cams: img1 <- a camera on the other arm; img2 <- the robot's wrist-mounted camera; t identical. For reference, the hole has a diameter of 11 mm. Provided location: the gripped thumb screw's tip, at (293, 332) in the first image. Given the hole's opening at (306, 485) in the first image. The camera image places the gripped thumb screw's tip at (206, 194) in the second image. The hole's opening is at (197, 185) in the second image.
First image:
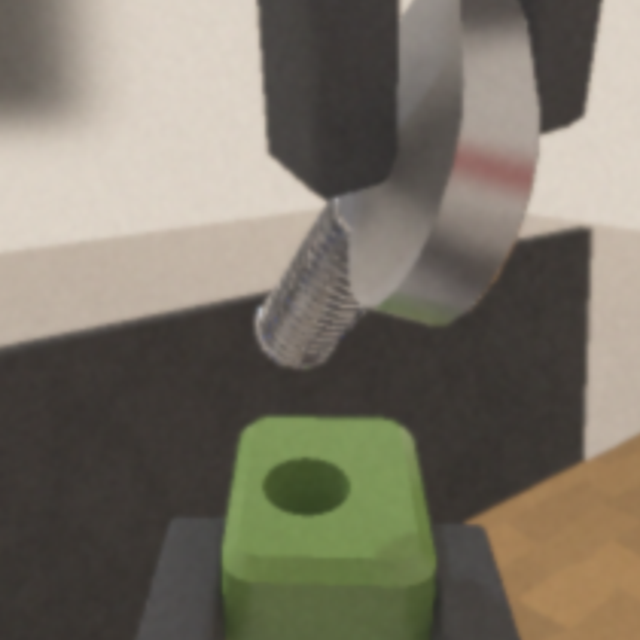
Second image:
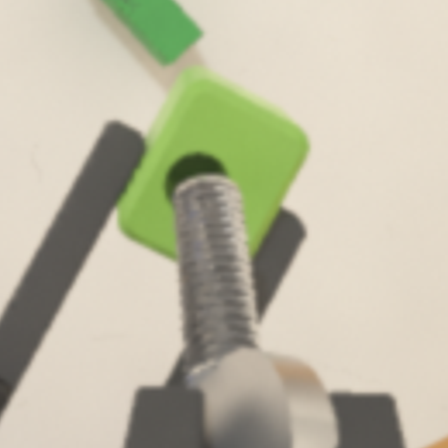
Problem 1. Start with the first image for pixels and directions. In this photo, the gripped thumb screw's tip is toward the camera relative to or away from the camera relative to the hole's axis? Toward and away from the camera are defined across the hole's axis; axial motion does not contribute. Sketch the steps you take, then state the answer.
The first image: leading end at (293, 332), hole at (306, 485)
The second image: leading end at (206, 194), hole at (197, 185)
Let g be the gap along the axis, d the offset away from the first image's camera, and s the offset to the right in the first image
s ≈ -1.6 mm
In the first image it looks 17.2 mm out along the axis: 0.79 g + 0.62 d + 0.01 s = 17.2
In the second image it looks 1.7 mm out along the axis: 0.26 g - 0.72 d + 0.64 s = 1.7
Solving: g = 19.3 mm, d = 3.2 mm
Answer: away
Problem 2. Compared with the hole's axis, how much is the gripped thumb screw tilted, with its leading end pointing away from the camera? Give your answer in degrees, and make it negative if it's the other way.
36
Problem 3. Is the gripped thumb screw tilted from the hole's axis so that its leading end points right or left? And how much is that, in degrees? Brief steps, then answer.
Leading end at (293, 332)
30 mm back along its center line: (397, 190)
If it were straight, that would be at (293, 84)
The difference has a component of 96.0 px right
At about 9.99 px/mm, that's 96.0 / 9.99 = 9.6 mm
Its tail end leans asin(9.6 / 30) = 19° that way, so its leading end points left
Answer: left, 19 degrees
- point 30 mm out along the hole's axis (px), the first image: (307, 260)
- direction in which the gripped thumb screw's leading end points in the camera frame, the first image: [-0.31, 0.57, 0.76]
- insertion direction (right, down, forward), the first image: [0.00, 0.96, 0.29]
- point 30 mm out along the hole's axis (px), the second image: (212, 244)
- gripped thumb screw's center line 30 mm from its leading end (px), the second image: (228, 408)
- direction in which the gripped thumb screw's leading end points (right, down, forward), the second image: [-0.10, -0.68, 0.72]
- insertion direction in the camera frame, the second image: [-0.10, -0.06, 0.99]
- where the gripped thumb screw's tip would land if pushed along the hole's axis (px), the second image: (197, 163)
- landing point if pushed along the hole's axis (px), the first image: (293, 468)
